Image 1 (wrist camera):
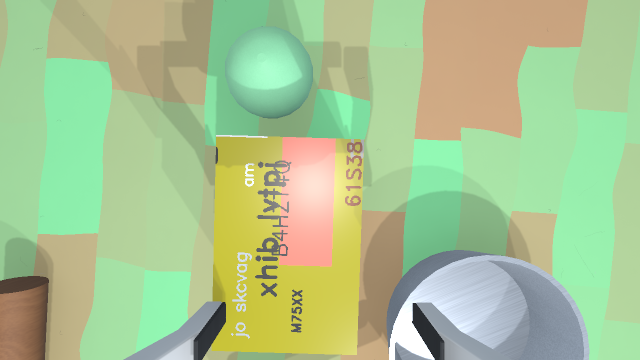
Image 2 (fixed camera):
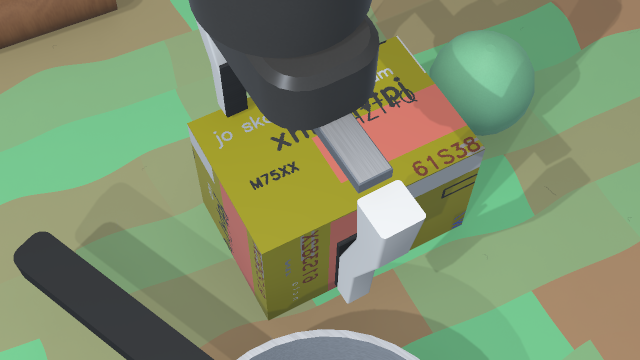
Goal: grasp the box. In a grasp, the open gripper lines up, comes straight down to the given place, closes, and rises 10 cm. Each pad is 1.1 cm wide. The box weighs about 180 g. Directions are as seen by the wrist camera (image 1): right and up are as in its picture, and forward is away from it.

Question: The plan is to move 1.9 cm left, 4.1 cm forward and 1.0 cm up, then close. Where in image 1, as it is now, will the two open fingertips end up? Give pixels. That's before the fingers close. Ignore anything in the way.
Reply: (216, 270) and (365, 271)

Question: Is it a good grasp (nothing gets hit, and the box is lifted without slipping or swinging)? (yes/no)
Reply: yes

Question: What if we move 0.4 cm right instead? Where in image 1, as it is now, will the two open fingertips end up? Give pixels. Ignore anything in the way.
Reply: (234, 311) and (420, 312)

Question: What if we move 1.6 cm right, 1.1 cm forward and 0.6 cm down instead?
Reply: (259, 313) and (433, 313)

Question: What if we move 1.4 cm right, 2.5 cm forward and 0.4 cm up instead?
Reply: (261, 287) and (422, 288)

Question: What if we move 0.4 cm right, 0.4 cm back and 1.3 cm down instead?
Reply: (230, 340) and (421, 340)

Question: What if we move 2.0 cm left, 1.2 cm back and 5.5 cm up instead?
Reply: (180, 212) and (380, 213)

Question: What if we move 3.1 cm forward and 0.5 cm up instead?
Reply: (241, 283) and (397, 283)

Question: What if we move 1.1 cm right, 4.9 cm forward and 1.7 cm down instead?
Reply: (263, 305) and (406, 306)

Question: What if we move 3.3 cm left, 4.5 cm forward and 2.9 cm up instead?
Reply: (198, 241) and (344, 241)
